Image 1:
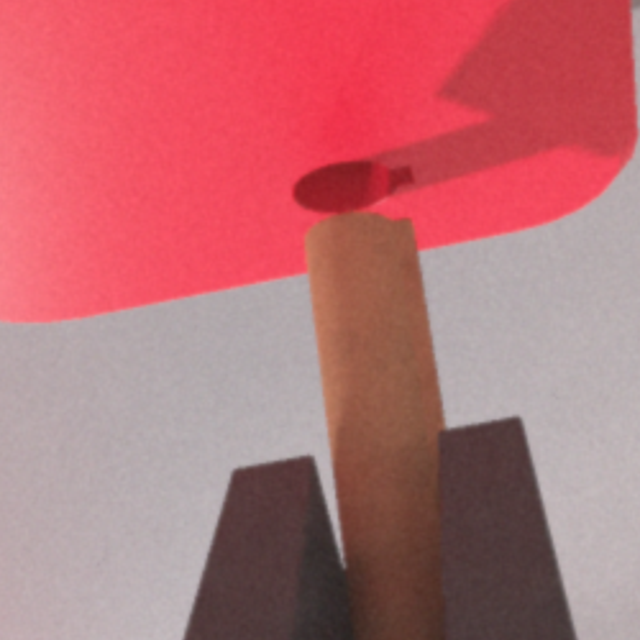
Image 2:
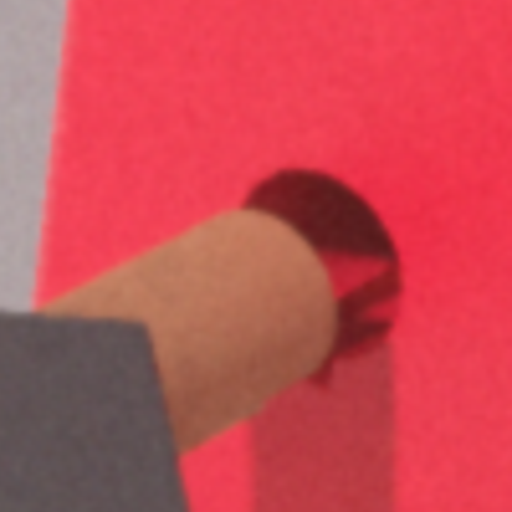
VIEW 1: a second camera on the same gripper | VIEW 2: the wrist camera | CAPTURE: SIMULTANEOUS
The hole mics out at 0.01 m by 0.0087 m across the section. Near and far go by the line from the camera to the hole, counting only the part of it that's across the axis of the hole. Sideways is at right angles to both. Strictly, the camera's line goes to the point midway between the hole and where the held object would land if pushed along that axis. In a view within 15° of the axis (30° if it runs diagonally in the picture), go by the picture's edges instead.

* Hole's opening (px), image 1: [345, 188]
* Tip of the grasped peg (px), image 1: [350, 232]
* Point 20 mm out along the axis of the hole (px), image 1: [377, 414]
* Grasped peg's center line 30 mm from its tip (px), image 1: [401, 595]
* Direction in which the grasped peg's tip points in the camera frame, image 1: [-0.14, -0.88, 0.45]
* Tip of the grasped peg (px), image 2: [263, 294]
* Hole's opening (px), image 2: [315, 265]
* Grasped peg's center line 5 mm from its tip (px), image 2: [195, 331]
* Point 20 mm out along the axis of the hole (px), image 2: [32, 423]
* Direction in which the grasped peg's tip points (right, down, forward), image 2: [0.67, -0.22, 0.71]
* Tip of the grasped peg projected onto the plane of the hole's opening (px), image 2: [316, 264]
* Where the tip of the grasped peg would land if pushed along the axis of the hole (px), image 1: [344, 188]

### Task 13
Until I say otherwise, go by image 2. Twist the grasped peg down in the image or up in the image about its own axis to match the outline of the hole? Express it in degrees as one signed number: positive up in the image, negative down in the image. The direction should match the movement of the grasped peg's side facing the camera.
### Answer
0
